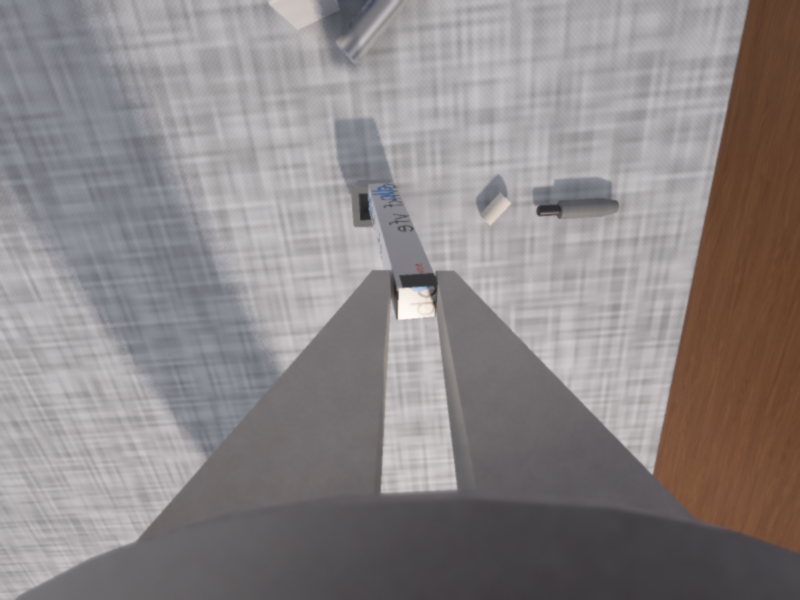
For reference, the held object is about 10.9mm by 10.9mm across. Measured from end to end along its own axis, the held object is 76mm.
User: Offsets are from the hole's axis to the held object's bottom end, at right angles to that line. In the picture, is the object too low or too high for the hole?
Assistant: It's too high in the picture.
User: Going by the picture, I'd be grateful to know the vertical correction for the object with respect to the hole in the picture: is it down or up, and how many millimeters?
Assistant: Down, 8.0 mm
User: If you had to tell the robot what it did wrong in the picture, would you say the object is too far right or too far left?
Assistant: I'd say it's too far right.
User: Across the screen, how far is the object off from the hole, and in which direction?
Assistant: 5.4 mm to the right
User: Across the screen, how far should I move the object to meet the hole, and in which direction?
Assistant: 5.4 mm to the left
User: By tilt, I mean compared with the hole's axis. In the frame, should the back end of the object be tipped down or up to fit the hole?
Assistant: up
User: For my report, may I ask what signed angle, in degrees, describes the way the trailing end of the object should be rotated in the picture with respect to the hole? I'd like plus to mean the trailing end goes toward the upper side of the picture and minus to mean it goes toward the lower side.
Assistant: +12.6°
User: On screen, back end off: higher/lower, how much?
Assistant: Lower, 12.6°
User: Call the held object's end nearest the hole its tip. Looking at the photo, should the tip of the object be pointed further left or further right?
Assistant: It should be pointed further right.
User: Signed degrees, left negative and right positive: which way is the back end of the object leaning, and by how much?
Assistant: +9.9°
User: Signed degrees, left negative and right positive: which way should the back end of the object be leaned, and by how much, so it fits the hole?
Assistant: -9.9°
